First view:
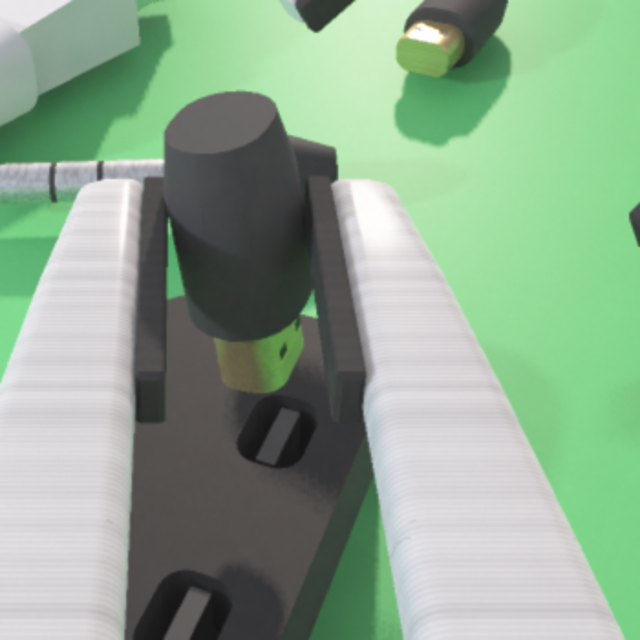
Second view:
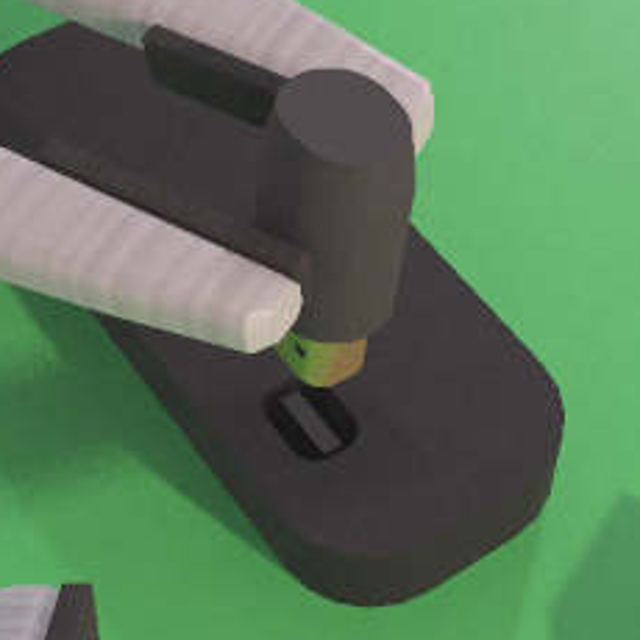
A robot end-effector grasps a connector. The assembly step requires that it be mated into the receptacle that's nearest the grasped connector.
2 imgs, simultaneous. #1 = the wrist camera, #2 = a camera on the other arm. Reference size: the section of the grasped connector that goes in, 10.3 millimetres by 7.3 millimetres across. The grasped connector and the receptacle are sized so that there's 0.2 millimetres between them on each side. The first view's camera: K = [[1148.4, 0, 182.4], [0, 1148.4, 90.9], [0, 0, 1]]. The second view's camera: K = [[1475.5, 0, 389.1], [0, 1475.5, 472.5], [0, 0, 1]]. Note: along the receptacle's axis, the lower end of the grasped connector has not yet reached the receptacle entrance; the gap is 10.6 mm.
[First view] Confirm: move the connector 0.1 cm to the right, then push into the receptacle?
Not yet. Tilt the connector's top 6.6 deg to the right and 2.9 deg nearer to the camera, pivoting on its tip. Then make that move, and slide it straight in.
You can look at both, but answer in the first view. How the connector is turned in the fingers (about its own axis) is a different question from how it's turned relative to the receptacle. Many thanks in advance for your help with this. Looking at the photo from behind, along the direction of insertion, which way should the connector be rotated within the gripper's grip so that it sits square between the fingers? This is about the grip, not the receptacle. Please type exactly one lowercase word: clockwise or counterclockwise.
counterclockwise
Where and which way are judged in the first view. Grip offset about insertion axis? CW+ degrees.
+24.0°
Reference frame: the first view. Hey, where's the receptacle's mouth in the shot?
(278,430)
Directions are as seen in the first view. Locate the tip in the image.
(263,361)
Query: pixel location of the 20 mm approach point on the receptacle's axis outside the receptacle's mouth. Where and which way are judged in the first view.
(274,290)
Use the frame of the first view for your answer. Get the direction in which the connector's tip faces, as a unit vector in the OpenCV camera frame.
[0.17, 0.88, 0.44]
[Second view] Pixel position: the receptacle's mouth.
(310,417)
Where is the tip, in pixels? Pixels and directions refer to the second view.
(313,346)
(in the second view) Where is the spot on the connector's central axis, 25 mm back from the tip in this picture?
(338,156)
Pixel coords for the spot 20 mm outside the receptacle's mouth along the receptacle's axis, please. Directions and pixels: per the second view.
(305,297)
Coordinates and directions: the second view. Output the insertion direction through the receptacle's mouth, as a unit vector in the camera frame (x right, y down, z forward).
[-0.02, 0.53, 0.85]
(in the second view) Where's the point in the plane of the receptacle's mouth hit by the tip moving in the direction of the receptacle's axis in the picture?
(315,407)
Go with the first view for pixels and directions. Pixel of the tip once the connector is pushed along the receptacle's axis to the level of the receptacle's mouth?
(265,432)
